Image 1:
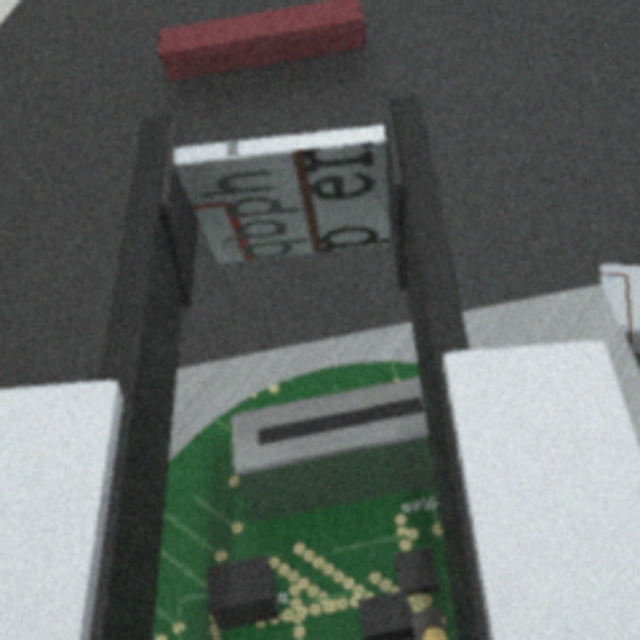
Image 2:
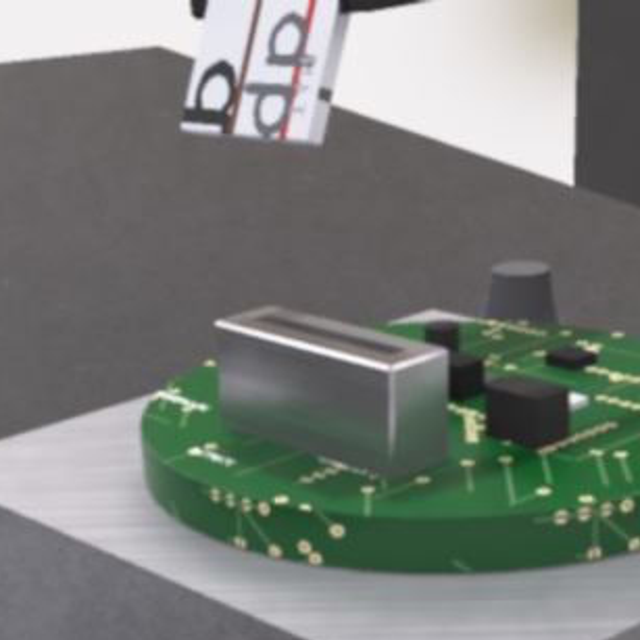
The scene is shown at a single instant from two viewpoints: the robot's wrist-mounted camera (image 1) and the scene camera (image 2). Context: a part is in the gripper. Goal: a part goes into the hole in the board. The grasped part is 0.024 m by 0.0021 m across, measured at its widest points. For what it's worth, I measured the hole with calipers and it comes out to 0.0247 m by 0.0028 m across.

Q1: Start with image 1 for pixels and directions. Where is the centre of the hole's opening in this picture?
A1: (340, 420)

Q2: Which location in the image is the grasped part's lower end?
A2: (303, 247)

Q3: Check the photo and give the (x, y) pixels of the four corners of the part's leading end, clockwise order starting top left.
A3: (218, 249), (387, 231), (389, 245), (218, 263)

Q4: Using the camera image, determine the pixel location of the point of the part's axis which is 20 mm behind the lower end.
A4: (289, 188)

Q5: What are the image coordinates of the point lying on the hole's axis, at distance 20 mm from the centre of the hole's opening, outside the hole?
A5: (320, 335)

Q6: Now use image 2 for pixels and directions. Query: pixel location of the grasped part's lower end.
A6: (247, 137)

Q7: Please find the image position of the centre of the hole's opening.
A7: (327, 334)

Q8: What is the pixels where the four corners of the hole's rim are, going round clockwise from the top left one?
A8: (252, 319), (268, 315), (407, 349), (390, 354)

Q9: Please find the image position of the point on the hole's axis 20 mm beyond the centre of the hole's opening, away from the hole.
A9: (321, 169)

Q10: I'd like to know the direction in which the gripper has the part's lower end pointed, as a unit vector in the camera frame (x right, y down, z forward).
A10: [-0.22, 0.96, 0.17]

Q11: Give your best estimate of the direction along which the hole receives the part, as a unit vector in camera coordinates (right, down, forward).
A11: [0.06, 0.91, 0.41]

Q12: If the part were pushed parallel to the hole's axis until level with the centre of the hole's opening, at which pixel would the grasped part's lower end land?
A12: (258, 355)

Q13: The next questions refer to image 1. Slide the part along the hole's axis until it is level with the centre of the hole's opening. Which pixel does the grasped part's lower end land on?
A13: (329, 358)

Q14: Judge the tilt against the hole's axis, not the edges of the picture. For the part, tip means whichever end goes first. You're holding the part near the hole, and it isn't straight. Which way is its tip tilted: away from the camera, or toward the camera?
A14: away

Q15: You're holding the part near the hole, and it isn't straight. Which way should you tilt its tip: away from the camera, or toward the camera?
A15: toward

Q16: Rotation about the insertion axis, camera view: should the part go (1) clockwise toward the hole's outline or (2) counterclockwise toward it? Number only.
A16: 2

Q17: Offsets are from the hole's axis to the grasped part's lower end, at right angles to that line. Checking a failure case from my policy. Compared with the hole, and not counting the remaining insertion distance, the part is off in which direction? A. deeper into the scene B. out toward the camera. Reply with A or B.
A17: A

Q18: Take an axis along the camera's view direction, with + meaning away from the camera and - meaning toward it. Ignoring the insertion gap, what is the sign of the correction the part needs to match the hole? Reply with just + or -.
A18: -

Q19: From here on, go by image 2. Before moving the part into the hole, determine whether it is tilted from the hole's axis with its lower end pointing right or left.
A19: Left

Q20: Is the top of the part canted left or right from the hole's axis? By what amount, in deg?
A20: 15 deg right
